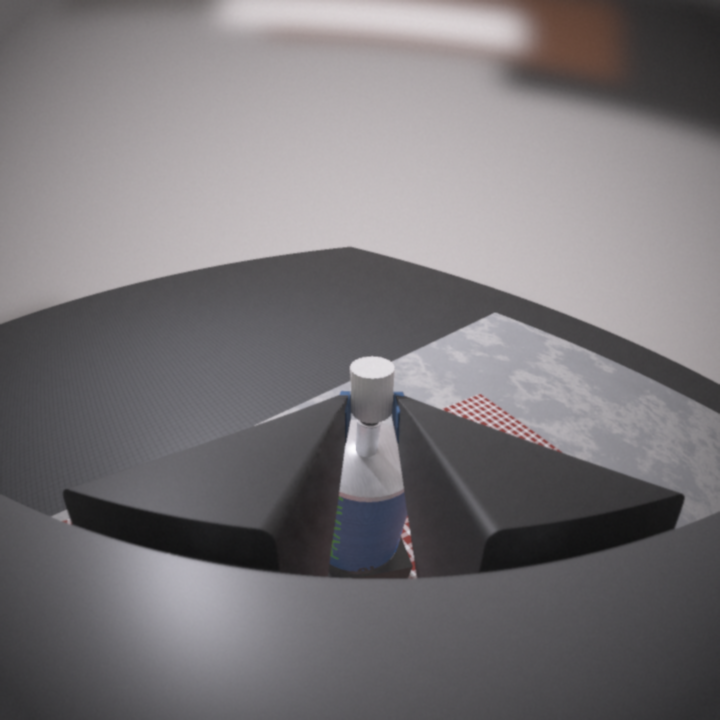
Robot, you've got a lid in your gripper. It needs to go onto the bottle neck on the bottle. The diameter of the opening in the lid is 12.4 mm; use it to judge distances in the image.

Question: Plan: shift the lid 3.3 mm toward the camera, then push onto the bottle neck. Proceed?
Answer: Not yet. That move goes the wrong way. Tilt the lid's upper end 5 degrees right, pivoting on its bottom. Shift the lid 3.3 mm away from the camera. Then push it straight on.
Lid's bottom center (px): (371, 410)
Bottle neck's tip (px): (369, 420)
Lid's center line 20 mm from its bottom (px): (372, 368)
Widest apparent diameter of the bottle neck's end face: 24 px
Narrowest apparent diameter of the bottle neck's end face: 15 px
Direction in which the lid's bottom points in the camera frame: [0.00, 0.88, 0.47]
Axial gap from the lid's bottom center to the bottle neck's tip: 7.8 mm
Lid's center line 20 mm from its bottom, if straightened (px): (376, 369)
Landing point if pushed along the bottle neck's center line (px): (369, 425)
